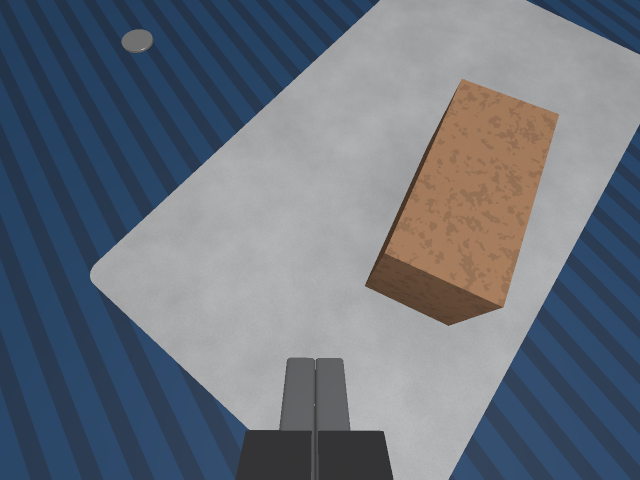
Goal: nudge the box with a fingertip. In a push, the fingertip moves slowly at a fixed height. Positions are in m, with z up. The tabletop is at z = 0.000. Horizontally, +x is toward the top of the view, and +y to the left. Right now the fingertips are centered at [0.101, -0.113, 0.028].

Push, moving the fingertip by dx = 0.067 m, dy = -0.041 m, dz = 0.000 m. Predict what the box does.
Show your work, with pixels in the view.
The push goes from [314, 375] to [392, 240].
In the view, it goes mostly up.
The center of mass is at [454, 206].
The push's line passes left of the center of mass.
Pushing up, left of the center of mass, turns it clockwise.
Answer: It slides, and turns clockwise by about 5° (seen from above).

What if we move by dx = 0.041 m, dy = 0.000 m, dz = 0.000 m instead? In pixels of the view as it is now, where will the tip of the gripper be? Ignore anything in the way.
[315, 287]

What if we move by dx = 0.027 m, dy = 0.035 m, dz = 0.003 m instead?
[241, 314]

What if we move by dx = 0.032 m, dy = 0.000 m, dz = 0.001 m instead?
[315, 305]

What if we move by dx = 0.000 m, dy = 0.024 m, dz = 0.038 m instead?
[248, 376]
